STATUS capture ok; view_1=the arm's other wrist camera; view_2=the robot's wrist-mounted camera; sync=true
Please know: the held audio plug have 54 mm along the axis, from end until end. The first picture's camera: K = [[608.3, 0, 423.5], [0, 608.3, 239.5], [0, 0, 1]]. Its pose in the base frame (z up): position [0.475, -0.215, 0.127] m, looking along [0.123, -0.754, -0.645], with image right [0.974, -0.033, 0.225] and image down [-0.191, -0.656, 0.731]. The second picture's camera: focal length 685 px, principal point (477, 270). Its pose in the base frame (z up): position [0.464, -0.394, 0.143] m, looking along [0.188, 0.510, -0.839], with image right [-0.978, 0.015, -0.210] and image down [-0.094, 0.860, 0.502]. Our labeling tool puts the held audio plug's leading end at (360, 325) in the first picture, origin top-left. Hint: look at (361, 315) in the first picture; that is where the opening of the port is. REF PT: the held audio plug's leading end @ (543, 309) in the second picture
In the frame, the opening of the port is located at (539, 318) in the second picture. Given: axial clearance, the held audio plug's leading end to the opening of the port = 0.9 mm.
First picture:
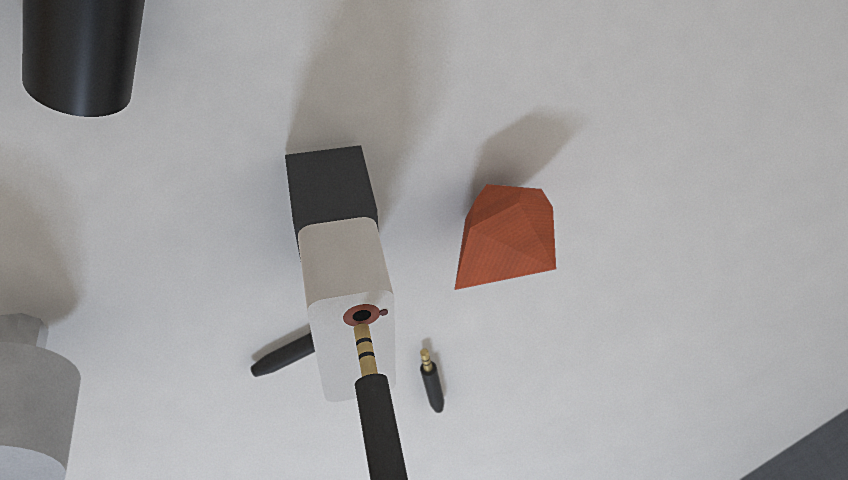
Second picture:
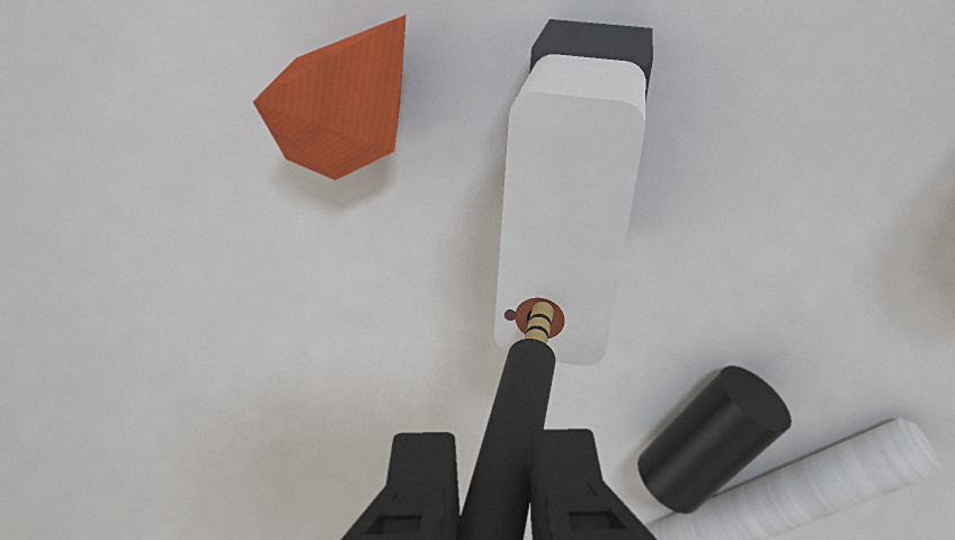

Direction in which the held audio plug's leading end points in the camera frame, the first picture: [-0.22, -0.76, 0.61]
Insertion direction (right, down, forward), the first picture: [-0.22, -0.73, 0.64]
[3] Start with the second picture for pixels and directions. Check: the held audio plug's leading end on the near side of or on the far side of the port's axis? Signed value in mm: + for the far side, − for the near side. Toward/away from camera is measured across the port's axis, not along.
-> -2.7
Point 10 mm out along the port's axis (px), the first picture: (369, 353)
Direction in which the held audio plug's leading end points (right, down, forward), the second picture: [0.20, -0.46, 0.86]
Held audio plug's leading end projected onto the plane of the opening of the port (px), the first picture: (360, 322)
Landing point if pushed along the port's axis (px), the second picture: (543, 306)
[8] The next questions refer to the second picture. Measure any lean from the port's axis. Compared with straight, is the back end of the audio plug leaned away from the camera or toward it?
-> Toward the camera
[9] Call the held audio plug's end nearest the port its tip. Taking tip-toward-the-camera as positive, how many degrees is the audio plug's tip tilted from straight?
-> -2 degrees
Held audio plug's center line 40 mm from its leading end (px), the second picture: (500, 491)
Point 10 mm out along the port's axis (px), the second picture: (530, 355)
